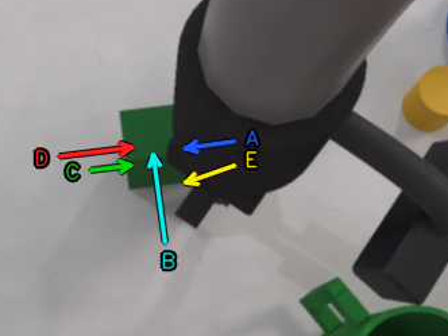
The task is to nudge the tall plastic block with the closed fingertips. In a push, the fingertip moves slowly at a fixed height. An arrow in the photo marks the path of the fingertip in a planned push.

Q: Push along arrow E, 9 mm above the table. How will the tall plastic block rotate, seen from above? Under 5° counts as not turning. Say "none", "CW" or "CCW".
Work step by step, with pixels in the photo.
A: The push goes from (234, 165) to (185, 182).
In the photo, it goes mostly left.
The center of mass is at (163, 147). Projected to the push's height, it's at (163, 158).
The push's line passes below the center of mass.
Pushing left, below the center of mass, turns it clockwise.
Answer: CW
